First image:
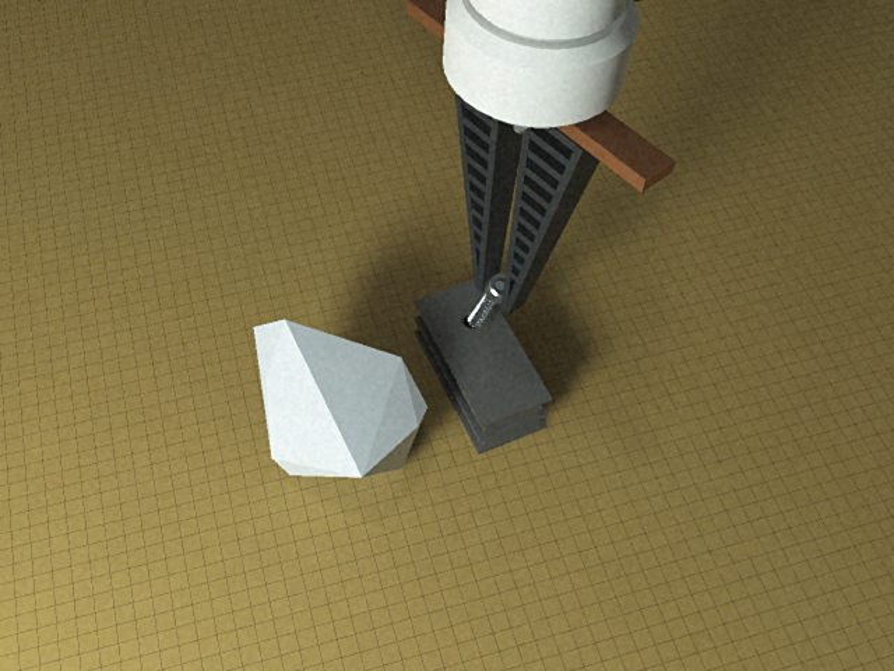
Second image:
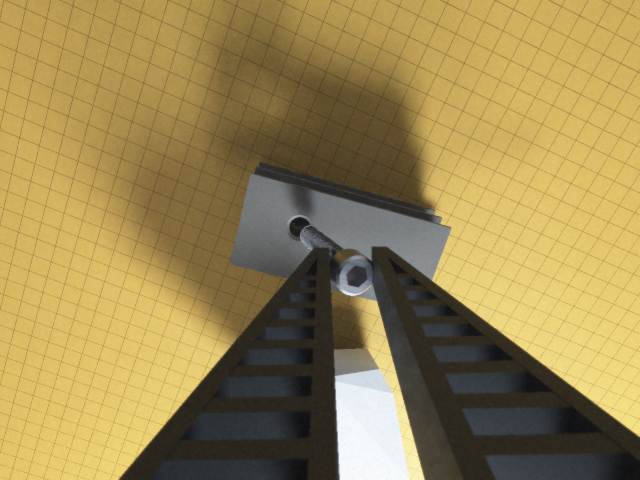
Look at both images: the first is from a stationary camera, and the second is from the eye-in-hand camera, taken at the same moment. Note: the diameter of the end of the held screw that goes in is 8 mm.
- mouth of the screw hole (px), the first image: [471, 320]
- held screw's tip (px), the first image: [475, 320]
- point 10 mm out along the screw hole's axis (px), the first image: [472, 308]
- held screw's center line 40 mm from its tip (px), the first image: [498, 289]
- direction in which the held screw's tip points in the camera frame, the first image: [-0.24, 0.34, 0.91]
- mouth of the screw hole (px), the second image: [299, 228]
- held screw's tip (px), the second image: [309, 234]
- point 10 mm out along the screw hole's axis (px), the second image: [298, 236]
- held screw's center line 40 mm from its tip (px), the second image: [349, 270]
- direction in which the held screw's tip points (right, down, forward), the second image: [-0.33, -0.28, 0.90]
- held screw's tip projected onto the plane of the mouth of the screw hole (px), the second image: [309, 231]
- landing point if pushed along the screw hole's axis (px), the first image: [475, 326]
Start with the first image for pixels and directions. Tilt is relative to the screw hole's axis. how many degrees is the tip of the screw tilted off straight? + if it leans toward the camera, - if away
-13°
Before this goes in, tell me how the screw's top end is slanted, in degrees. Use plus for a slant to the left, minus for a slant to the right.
-14°
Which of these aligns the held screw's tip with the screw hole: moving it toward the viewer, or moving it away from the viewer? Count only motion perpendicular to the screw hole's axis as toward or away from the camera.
away
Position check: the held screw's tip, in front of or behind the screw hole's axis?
in front
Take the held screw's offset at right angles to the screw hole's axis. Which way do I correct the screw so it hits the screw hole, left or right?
left
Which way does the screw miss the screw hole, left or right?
right
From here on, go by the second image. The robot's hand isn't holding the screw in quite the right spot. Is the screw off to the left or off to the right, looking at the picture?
It's off to the right.
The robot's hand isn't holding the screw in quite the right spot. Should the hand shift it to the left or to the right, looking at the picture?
It should shift it to the left.
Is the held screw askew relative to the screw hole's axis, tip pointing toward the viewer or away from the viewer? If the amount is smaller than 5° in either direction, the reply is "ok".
ok
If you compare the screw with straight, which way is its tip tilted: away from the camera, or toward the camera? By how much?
Away from the camera, 3 degrees
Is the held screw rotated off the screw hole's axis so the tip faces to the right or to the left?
left
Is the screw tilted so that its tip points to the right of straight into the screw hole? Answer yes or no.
no
